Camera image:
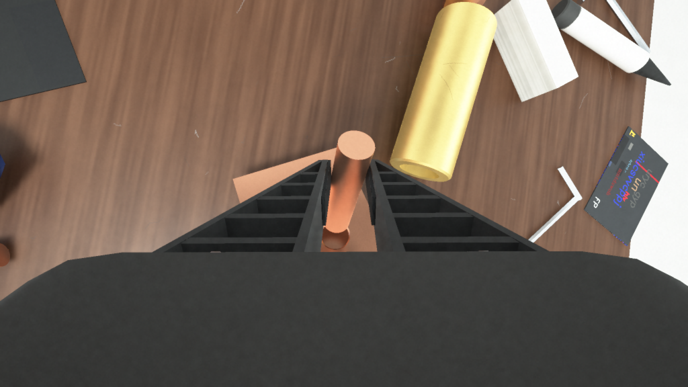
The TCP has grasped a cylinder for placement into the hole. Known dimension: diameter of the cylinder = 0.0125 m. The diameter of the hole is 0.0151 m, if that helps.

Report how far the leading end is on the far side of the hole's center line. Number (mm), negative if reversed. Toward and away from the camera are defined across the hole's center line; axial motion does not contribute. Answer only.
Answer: 0
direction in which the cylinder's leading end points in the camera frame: [-0.14, 0.53, 0.84]
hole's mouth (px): (335, 234)
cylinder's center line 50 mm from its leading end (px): (354, 153)
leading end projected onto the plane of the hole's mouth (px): (333, 234)
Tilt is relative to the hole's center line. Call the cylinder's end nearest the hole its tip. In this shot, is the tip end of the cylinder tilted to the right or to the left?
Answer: It's tilted to the left.
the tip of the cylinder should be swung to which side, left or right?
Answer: right
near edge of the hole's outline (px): (332, 248)
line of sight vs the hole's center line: 17°
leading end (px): (336, 220)
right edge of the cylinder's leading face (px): (349, 223)
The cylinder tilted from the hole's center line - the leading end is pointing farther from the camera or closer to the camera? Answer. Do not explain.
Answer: closer
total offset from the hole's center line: 1 mm
